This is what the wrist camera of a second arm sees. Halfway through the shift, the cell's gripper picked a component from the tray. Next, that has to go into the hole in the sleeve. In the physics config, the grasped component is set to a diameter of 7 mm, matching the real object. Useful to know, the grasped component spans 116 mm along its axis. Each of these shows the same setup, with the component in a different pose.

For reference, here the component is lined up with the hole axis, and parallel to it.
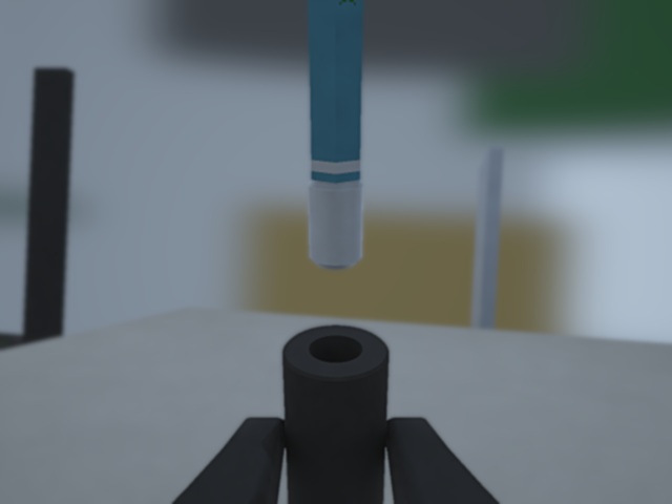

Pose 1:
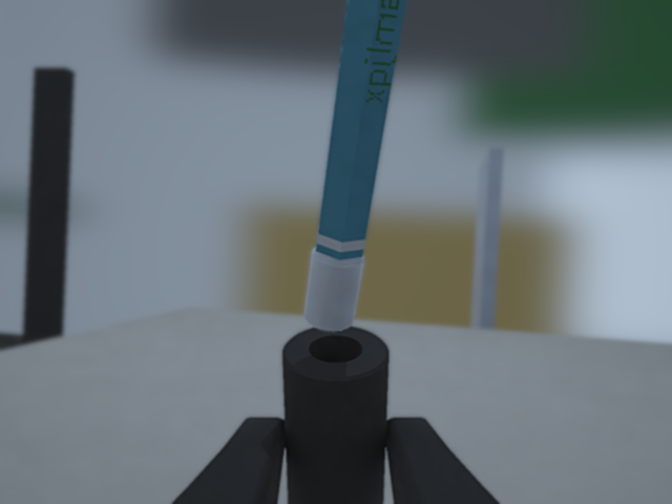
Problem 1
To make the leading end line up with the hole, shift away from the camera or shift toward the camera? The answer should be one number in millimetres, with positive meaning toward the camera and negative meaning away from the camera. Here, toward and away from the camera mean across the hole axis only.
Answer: 1
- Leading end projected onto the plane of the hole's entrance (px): (328, 346)

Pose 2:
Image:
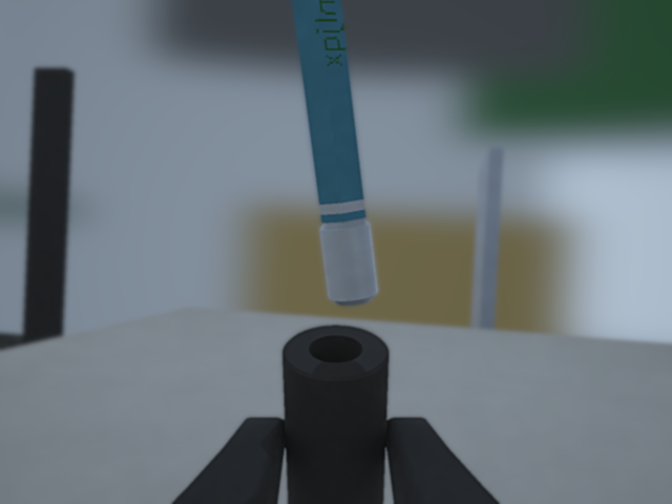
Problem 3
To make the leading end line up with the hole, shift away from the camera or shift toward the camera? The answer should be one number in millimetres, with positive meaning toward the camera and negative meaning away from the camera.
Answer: 2
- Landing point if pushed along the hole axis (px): (353, 342)

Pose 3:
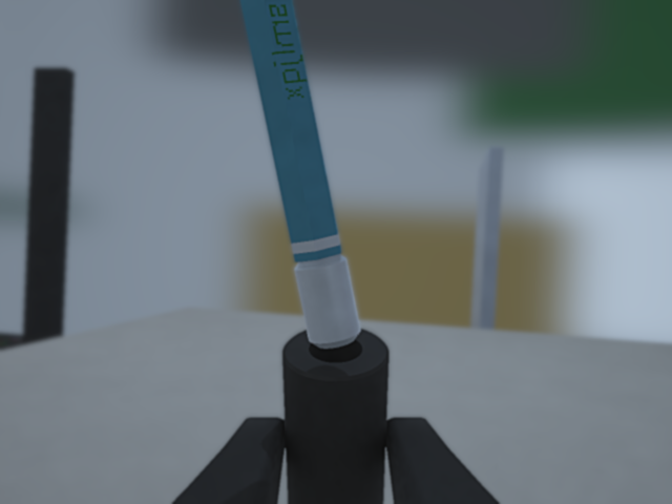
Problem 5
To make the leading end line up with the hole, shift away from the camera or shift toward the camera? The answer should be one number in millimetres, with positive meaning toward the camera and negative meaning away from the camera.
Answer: -4
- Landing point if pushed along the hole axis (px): (336, 364)

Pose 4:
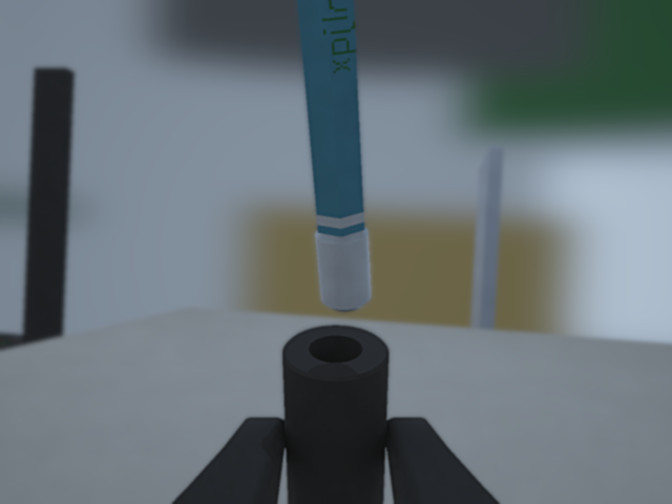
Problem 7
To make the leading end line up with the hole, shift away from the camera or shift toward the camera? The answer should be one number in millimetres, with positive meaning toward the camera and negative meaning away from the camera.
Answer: 1
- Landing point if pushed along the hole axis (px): (346, 343)

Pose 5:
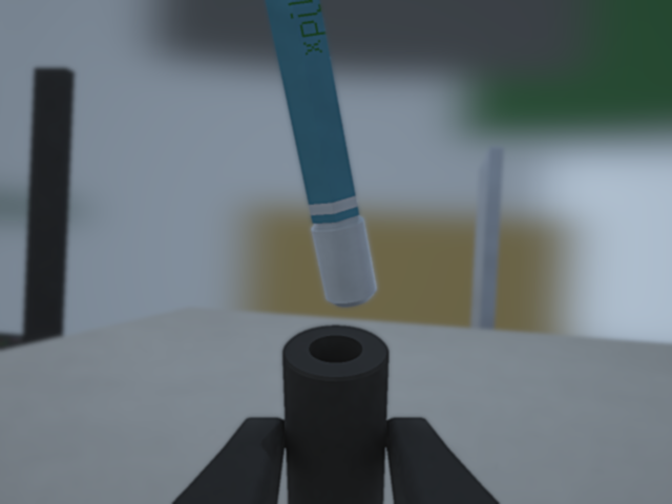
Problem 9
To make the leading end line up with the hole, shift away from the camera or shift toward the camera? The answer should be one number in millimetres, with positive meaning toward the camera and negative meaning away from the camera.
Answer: -1
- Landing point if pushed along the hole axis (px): (351, 353)

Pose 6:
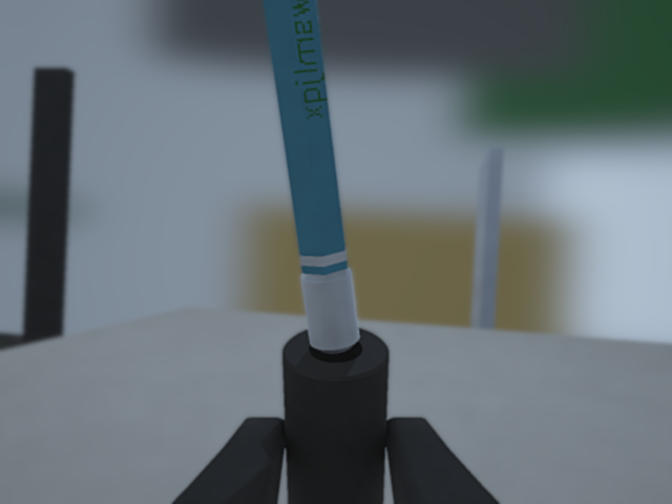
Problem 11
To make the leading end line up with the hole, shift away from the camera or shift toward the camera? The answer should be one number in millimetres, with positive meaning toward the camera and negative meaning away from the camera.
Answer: 0
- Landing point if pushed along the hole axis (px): (335, 348)

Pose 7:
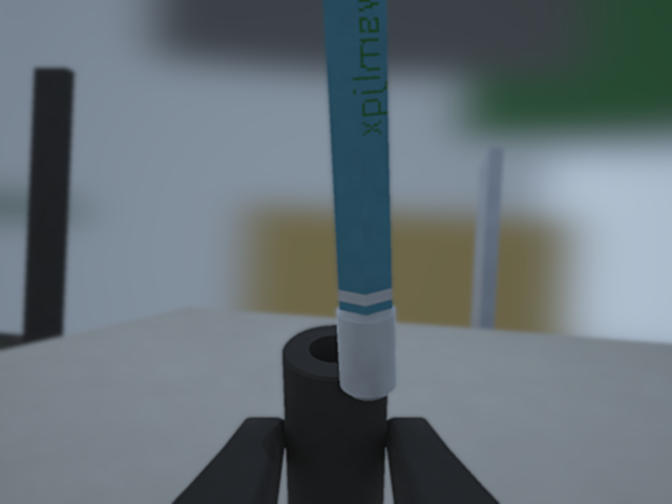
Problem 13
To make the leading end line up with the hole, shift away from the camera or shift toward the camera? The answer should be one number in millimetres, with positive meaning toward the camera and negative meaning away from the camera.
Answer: -10
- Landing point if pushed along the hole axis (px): (368, 391)
